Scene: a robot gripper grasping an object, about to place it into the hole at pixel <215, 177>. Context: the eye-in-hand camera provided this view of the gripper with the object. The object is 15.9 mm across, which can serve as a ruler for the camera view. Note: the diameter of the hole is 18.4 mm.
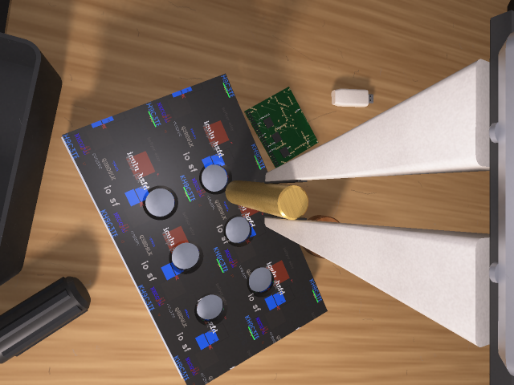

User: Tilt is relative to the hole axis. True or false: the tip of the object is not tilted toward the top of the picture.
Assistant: False
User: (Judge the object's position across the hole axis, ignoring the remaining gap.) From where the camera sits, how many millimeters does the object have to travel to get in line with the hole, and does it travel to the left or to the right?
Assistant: 13.4 mm, to the left
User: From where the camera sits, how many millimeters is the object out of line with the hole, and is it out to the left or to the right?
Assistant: 13.4 mm, to the right
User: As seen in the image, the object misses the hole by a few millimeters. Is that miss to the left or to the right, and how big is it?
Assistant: To the right, 13.4 mm
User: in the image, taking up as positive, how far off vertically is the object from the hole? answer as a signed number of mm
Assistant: -9.5 mm
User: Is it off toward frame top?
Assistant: No
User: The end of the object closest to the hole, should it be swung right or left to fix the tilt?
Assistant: It should be swung right.
